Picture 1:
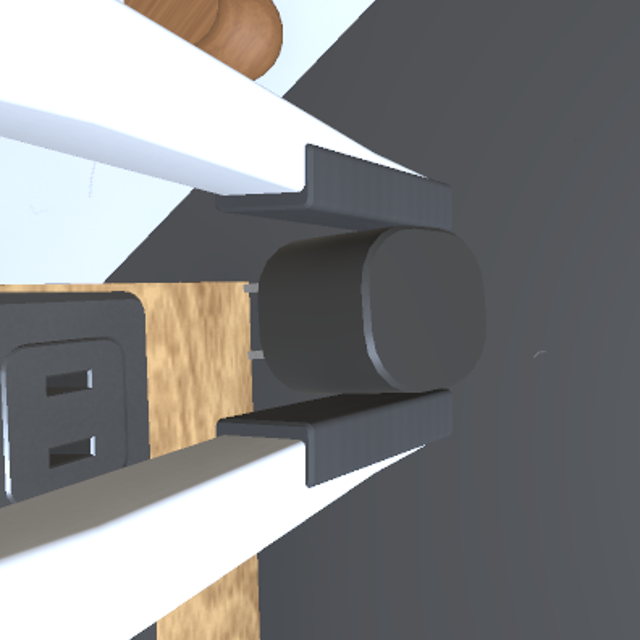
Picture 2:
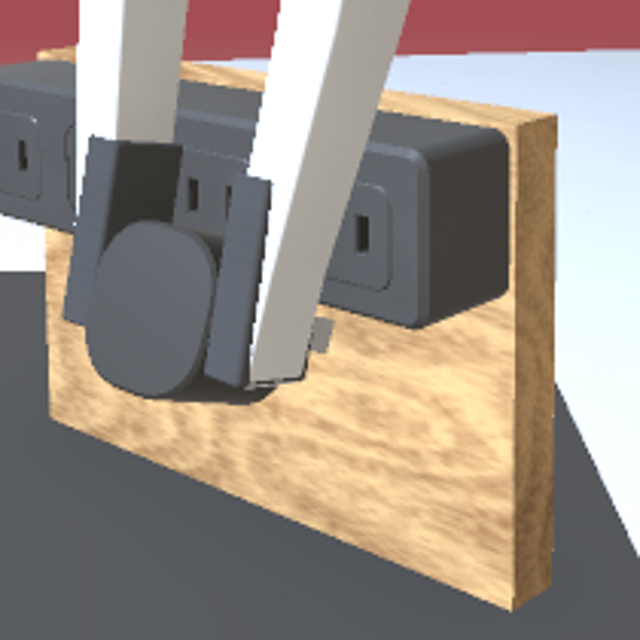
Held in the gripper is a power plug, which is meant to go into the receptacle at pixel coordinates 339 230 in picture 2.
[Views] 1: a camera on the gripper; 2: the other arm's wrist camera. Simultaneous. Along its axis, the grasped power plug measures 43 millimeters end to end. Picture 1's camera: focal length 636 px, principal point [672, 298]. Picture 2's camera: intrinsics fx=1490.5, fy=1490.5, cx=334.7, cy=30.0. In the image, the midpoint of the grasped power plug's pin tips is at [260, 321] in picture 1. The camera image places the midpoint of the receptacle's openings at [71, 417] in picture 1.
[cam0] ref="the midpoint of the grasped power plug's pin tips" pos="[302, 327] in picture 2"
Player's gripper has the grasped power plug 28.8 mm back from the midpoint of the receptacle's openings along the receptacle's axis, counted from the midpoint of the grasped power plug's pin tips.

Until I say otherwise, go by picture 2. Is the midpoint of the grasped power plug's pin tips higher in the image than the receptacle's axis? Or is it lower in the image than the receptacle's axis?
lower

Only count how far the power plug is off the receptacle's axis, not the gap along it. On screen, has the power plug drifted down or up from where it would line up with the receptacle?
Down

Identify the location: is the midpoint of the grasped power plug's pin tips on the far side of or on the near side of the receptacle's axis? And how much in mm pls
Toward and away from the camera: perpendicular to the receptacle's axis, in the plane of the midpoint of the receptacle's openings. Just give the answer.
11.1 mm to the near side

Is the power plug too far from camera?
No

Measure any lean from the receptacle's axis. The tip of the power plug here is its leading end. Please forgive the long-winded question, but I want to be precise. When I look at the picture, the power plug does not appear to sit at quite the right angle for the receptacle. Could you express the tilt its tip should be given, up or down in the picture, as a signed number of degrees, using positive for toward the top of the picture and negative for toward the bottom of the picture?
+16°

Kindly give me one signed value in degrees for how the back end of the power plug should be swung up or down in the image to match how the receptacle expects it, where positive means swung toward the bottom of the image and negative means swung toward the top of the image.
+16°

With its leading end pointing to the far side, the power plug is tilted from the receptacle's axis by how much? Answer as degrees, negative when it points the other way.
12

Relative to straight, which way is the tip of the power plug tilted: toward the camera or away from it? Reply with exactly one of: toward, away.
away

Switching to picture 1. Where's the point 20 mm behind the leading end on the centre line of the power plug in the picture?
[335, 315]

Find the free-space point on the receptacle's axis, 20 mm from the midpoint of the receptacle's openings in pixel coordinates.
[178, 417]

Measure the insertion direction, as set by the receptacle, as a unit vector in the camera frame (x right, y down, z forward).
[-1.00, 0.01, 0.03]

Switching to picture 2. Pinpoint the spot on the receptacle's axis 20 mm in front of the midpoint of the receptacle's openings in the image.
[271, 250]

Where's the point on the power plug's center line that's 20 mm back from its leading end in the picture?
[235, 319]

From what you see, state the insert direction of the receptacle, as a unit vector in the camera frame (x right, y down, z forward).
[0.67, -0.10, 0.73]

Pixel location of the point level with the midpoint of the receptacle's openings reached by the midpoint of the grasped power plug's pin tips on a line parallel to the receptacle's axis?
[400, 292]

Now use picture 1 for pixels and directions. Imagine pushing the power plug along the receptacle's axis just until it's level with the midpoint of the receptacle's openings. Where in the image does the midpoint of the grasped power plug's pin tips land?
[117, 322]
